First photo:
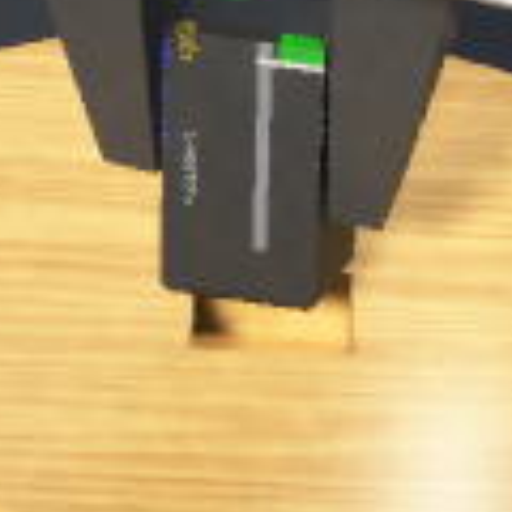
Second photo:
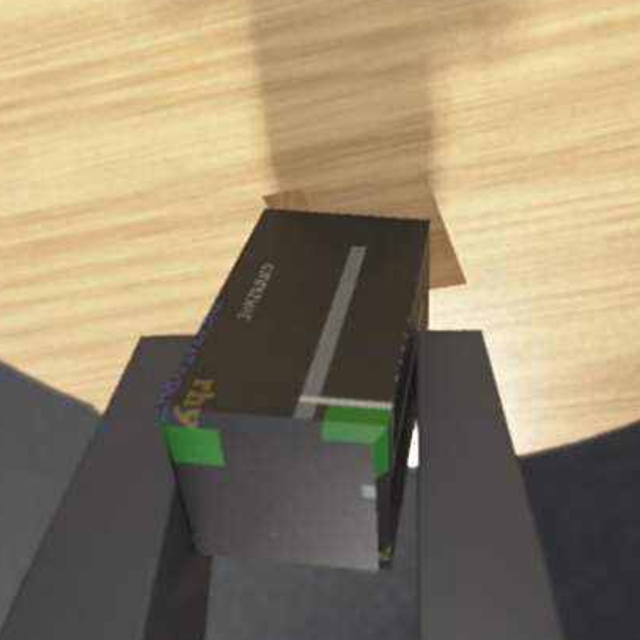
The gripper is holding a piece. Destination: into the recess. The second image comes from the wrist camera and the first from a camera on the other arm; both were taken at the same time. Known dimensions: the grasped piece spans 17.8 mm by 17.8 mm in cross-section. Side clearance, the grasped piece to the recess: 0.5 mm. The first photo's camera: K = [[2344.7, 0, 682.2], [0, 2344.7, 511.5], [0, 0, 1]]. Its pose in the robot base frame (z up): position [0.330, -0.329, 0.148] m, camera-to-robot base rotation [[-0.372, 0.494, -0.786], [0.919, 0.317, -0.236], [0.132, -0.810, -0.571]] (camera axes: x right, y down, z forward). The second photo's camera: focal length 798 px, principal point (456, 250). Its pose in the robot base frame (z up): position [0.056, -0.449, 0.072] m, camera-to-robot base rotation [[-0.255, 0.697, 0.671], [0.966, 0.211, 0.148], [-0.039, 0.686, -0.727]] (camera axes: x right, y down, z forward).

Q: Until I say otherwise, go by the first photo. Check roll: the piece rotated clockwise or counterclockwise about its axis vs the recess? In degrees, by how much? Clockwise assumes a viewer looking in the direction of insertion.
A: 16.7° clockwise
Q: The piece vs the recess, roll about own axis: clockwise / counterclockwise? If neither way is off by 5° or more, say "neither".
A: clockwise
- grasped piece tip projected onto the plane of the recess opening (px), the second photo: (357, 249)
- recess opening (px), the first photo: (273, 309)
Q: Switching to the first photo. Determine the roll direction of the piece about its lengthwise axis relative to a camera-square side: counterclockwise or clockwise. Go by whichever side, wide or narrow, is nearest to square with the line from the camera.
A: clockwise
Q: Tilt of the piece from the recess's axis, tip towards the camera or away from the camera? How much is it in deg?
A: 9.5° towards
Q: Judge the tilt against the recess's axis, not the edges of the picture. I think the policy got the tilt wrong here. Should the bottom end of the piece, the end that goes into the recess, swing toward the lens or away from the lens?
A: away
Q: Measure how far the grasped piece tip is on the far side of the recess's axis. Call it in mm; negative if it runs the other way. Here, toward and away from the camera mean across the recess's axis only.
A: -1
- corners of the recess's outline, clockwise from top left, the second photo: (261, 196), (422, 163), (467, 283), (324, 307)
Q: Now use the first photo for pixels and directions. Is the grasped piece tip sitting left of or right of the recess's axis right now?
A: left
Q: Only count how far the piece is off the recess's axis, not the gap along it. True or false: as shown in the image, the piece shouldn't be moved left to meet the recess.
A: True
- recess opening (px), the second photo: (368, 241)
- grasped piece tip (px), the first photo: (259, 278)
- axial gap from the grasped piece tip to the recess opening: 5 mm
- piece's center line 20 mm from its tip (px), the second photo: (311, 403)
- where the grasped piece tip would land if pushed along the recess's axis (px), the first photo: (258, 311)
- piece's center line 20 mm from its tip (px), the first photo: (264, 110)
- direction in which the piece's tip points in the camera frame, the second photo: [0.08, -0.56, 0.82]
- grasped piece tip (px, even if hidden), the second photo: (352, 276)
